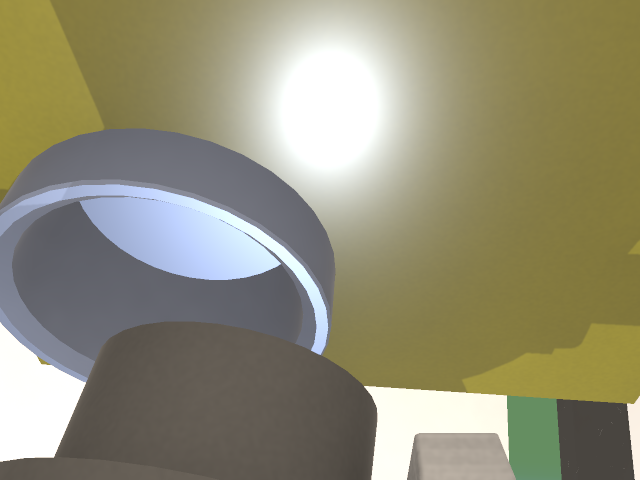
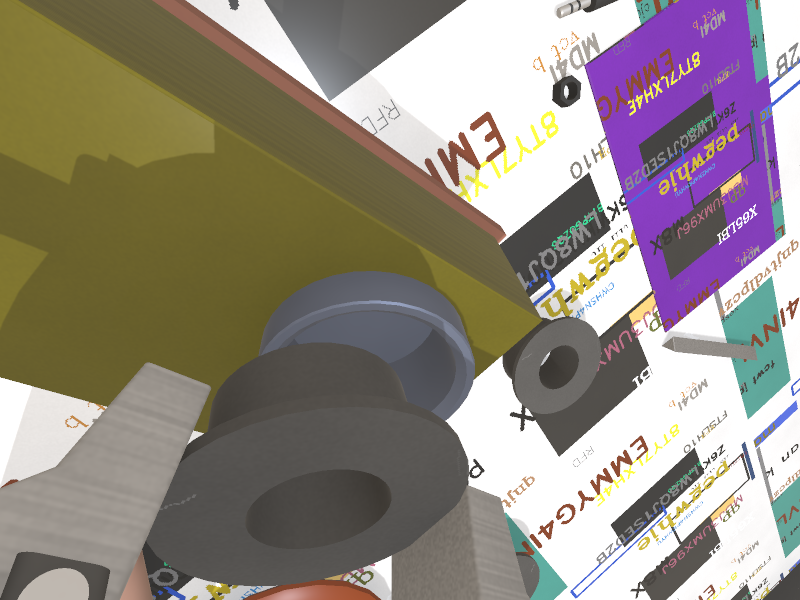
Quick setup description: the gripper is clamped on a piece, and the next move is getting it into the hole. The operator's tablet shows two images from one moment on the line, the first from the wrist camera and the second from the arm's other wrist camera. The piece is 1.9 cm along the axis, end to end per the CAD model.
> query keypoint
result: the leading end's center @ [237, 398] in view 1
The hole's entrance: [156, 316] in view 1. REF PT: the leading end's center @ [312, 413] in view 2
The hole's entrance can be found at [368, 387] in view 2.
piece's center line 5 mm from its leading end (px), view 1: [226, 437]
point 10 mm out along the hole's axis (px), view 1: [136, 379]
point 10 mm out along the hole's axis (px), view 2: [370, 426]
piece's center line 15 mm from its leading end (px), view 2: [319, 488]
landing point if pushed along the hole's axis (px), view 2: [315, 367]
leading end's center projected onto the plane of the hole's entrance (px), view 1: [251, 322]
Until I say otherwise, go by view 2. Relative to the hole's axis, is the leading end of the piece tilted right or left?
left
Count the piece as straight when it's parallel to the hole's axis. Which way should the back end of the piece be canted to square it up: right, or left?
It should be canted left.
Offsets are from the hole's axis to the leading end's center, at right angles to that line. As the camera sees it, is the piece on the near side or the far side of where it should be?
the near side
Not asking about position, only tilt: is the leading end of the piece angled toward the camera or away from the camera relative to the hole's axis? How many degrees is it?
away, 2°
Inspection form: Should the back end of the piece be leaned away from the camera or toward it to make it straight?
The back end should be leaned 2° away from the camera.
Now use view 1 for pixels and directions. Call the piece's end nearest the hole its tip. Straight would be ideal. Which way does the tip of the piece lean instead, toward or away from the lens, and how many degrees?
Toward the lens, 7°
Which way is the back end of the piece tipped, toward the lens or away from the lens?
Away from the lens
